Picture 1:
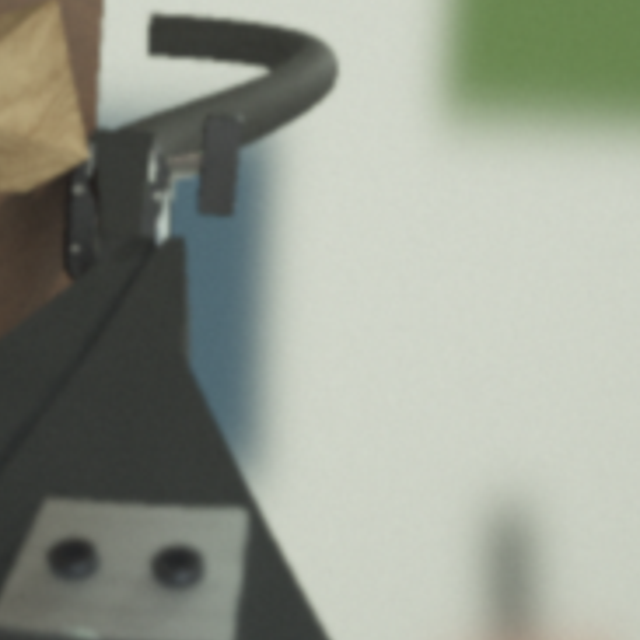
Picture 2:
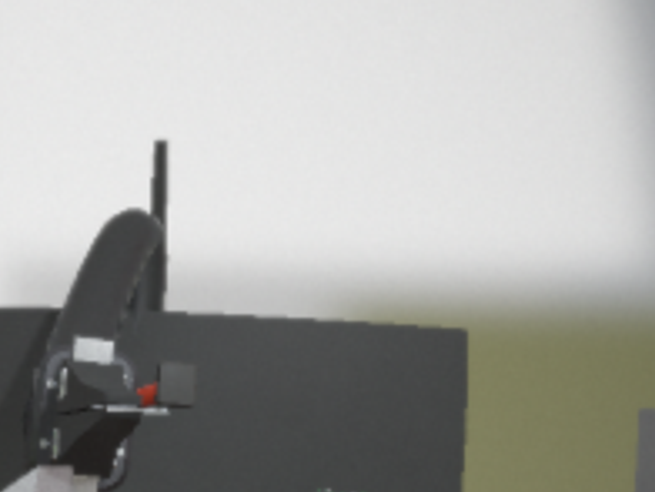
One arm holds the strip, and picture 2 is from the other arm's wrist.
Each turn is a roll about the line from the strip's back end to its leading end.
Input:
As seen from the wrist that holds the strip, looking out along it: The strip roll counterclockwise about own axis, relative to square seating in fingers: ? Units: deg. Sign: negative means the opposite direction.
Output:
-4.4
